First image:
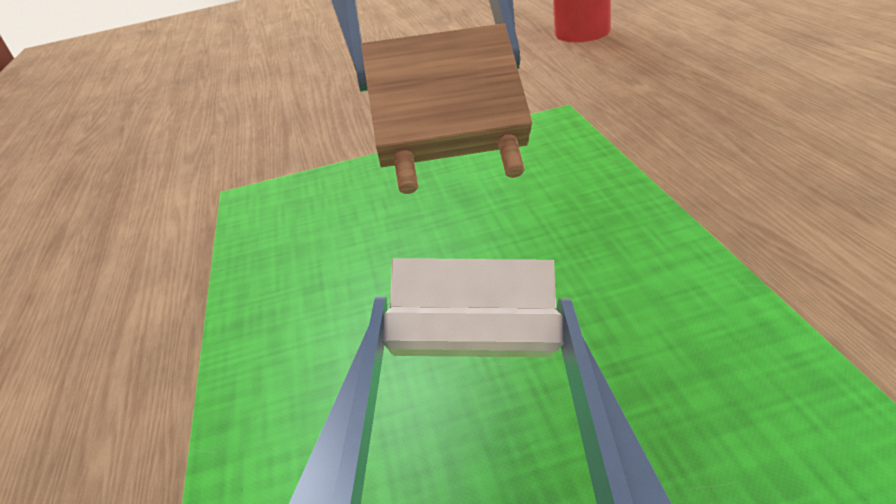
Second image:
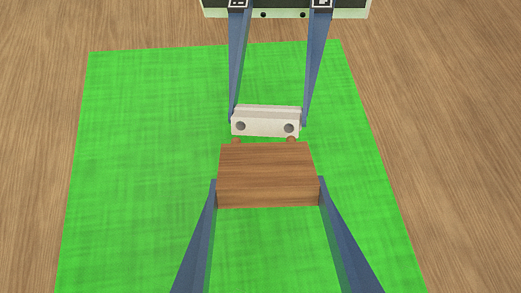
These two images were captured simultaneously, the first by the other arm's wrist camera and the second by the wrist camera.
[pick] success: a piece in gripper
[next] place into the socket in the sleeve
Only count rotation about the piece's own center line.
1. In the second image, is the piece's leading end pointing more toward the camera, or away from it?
away
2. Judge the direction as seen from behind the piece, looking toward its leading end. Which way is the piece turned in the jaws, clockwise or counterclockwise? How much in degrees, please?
0°
